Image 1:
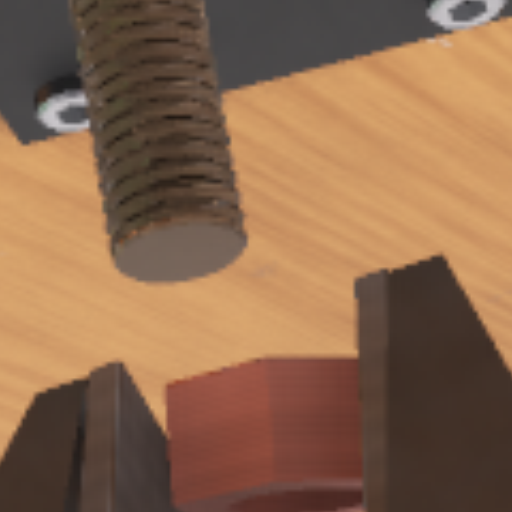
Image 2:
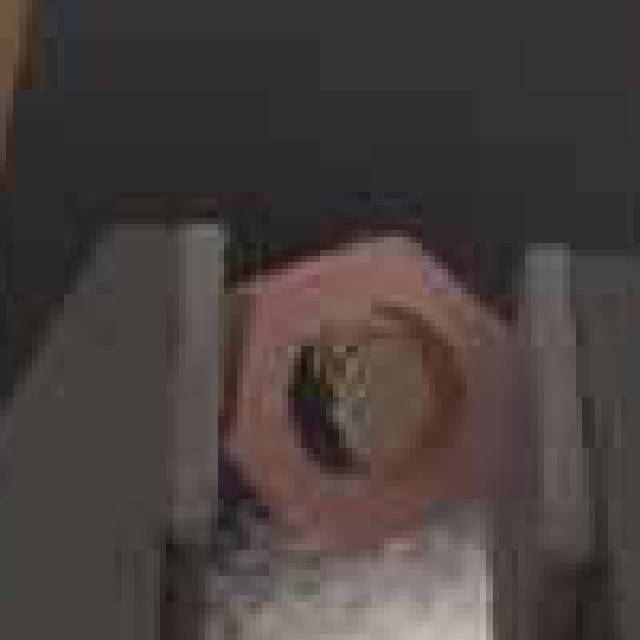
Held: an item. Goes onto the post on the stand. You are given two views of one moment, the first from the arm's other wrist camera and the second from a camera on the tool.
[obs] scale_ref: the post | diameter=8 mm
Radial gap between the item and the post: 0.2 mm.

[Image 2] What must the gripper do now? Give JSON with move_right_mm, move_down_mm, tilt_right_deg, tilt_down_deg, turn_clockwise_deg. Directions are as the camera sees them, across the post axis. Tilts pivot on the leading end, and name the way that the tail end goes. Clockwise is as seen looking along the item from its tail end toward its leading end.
{"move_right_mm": 4.3, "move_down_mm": 2.3, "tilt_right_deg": -9, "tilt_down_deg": 8, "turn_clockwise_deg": 0}
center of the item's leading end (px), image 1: (292,381)
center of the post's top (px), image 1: (180,254)
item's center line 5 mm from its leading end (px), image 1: (299,470)
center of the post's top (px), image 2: (416,406)
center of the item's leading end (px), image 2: (343,392)
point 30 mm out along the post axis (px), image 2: (487,536)
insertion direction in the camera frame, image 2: [-0.07, -0.11, 0.99]
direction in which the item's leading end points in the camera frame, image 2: [-0.22, 0.03, 0.97]
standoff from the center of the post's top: 8.6 mm
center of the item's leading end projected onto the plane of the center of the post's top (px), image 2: (330,362)
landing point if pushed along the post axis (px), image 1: (265,243)
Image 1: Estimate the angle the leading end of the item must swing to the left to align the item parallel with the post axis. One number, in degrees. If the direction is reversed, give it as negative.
6
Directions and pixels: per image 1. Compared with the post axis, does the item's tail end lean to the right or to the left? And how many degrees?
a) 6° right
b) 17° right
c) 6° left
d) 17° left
c
